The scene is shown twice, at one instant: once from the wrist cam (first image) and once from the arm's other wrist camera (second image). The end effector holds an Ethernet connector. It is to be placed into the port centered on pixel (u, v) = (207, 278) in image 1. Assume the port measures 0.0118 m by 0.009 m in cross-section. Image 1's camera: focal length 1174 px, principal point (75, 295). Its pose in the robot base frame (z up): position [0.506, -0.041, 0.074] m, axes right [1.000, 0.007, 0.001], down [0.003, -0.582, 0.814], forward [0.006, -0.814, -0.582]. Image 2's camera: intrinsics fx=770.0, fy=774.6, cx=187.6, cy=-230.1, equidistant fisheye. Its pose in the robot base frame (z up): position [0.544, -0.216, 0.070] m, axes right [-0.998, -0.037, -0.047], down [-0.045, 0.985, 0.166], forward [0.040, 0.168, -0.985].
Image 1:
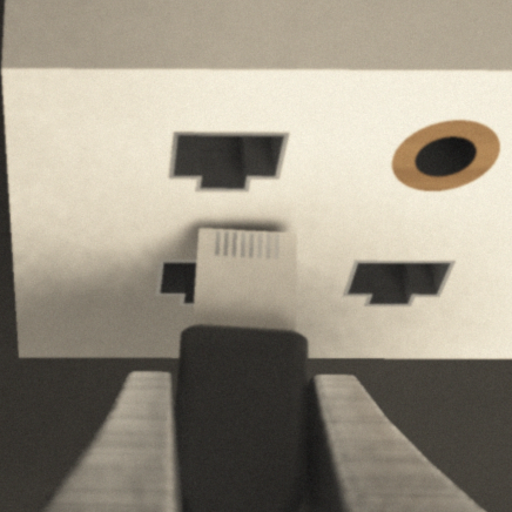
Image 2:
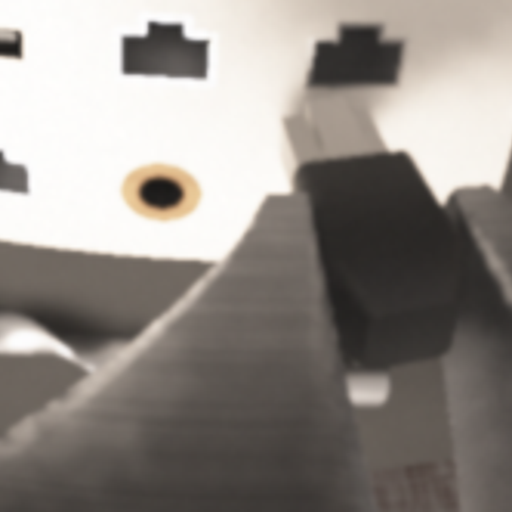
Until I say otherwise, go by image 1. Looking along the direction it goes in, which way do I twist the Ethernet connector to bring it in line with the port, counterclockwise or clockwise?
Twist it 4° clockwise.

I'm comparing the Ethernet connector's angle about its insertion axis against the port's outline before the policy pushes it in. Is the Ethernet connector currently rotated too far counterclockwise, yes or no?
Yes.

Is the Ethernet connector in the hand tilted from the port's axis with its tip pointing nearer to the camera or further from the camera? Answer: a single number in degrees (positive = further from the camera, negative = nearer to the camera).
-4

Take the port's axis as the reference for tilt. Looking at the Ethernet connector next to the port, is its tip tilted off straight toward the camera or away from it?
Its tip is tilted off toward the camera.

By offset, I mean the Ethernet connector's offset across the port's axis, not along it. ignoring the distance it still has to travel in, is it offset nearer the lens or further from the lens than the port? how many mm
nearer the lens, 8.9 mm

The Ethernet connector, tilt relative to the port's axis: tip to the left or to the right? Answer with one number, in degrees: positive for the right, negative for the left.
7
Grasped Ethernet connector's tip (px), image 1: (246, 244)
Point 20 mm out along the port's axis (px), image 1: (218, 412)
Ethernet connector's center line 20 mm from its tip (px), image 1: (240, 391)
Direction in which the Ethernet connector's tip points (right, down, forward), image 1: [0.11, -0.85, 0.51]
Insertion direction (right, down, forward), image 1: [0.00, -0.81, 0.58]
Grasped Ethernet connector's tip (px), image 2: (322, 132)
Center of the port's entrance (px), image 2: (356, 63)
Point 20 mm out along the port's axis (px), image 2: (382, 156)
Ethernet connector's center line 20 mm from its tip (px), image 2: (361, 222)
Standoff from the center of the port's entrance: 2.1 mm
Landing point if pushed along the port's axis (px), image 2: (320, 123)
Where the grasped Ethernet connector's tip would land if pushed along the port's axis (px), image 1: (244, 231)

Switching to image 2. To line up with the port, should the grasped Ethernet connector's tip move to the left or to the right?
Right

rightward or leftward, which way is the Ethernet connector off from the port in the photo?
leftward
